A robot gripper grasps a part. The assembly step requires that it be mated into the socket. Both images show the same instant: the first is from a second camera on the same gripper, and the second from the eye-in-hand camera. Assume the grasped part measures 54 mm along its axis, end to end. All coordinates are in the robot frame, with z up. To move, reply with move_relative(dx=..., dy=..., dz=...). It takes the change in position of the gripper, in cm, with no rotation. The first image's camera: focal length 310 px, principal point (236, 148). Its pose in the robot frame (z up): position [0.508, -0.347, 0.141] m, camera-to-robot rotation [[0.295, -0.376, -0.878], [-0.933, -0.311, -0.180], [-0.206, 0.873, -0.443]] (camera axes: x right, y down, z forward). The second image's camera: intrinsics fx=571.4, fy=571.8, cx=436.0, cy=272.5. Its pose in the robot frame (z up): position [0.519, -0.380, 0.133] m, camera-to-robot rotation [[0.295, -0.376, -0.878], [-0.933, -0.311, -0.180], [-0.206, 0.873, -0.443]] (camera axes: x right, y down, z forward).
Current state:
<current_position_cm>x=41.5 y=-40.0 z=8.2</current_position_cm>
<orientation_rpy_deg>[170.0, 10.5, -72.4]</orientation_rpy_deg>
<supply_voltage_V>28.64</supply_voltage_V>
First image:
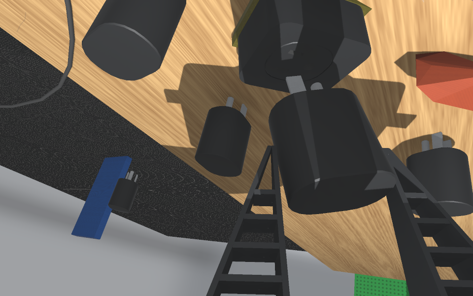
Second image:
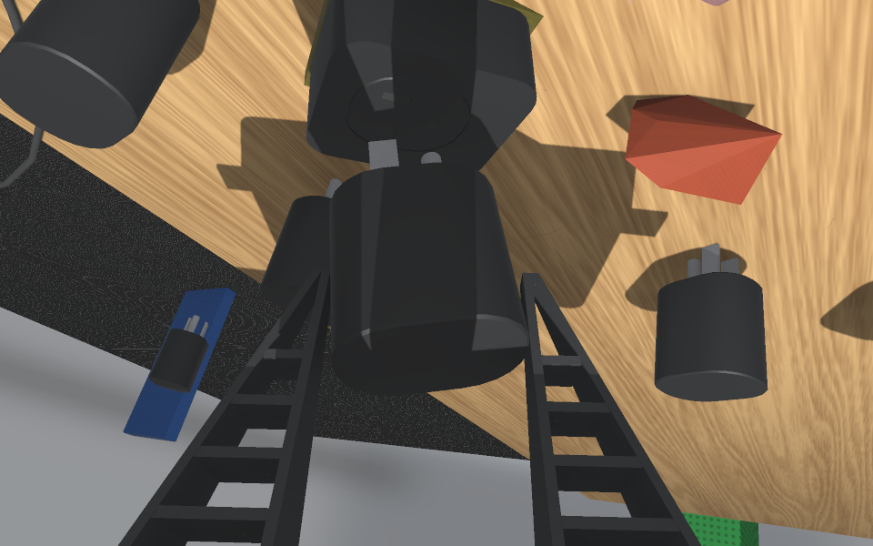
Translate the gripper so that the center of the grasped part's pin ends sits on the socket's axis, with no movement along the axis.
move_relative(dx=-0.4, dy=-0.2, dz=-0.1)
